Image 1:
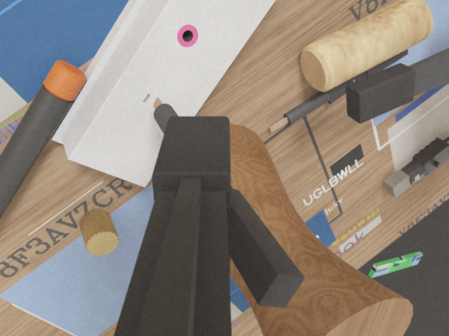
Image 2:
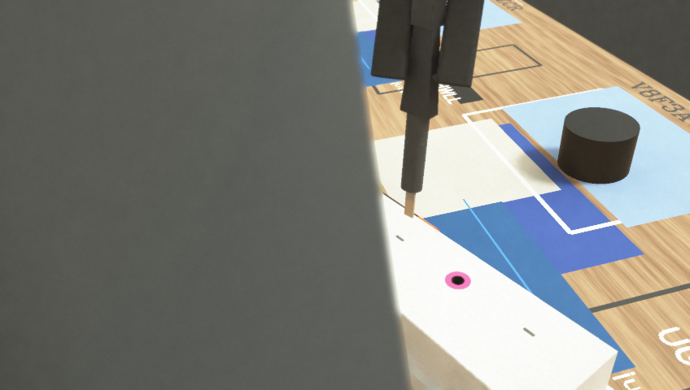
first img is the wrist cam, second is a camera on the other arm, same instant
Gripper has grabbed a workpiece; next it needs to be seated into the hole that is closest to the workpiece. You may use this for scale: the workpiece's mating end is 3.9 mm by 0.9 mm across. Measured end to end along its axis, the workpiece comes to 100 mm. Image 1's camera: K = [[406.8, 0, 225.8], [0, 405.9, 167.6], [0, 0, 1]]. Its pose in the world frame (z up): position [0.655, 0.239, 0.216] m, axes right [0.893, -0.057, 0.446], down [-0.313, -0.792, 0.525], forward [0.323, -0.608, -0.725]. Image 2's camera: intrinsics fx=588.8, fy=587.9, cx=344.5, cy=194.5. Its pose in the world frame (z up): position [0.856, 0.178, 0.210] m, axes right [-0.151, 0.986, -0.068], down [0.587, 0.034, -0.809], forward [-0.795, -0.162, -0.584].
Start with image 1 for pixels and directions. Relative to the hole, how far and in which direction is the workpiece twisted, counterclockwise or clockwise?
It's twisted 10° counterclockwise.
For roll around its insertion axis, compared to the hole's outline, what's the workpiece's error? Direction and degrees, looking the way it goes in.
Counterclockwise 10°
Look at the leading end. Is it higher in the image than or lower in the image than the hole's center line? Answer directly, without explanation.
Higher
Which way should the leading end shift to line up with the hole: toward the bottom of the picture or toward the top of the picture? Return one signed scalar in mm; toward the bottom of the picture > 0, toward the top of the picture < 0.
3.5
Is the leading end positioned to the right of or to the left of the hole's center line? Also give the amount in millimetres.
Right, 0.5 mm
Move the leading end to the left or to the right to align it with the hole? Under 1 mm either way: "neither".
neither
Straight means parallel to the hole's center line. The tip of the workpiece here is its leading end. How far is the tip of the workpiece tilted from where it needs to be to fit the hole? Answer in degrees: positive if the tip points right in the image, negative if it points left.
+5°
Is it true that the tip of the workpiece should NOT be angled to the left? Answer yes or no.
no
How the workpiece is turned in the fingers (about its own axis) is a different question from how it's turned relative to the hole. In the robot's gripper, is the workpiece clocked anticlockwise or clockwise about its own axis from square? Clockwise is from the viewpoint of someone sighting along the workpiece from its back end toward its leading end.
Clockwise
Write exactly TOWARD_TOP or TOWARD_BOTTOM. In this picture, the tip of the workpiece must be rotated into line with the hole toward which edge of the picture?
TOWARD_TOP
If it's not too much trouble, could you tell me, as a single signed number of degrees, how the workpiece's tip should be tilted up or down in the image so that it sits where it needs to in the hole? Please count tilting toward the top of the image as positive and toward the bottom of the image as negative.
+4°
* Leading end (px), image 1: [155, 101]
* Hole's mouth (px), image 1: [146, 98]
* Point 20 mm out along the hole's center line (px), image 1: [163, 120]
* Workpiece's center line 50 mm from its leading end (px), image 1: [197, 164]
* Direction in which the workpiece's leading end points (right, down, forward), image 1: [-0.37, -0.48, 0.79]
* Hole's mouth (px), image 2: [399, 238]
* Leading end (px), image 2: [408, 215]
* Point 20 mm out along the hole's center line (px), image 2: [398, 194]
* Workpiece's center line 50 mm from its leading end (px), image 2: [421, 83]
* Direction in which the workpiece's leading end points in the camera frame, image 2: [-0.02, 0.85, 0.53]
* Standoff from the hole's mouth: 11.3 mm
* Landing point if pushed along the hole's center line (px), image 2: [408, 239]
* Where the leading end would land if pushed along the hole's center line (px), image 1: [146, 90]
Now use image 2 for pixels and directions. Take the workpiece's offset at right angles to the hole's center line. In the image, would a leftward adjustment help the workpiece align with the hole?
Yes
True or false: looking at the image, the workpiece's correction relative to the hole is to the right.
False
